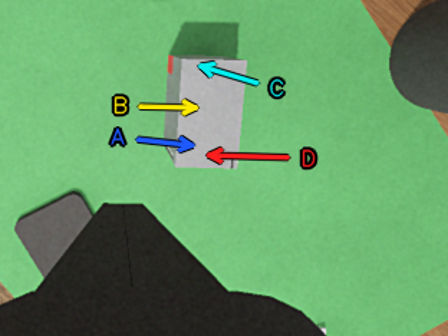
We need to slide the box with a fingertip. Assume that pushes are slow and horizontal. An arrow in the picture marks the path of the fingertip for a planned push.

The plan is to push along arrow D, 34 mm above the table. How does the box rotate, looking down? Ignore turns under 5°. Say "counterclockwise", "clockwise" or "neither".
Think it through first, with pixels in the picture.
The push goes from [287, 157] to [209, 155].
In the picture, it goes mostly left.
The center of mass is at [200, 107].
The push's line passes below the center of mass.
Pushing left, below the center of mass, turns it clockwise.
Answer: clockwise
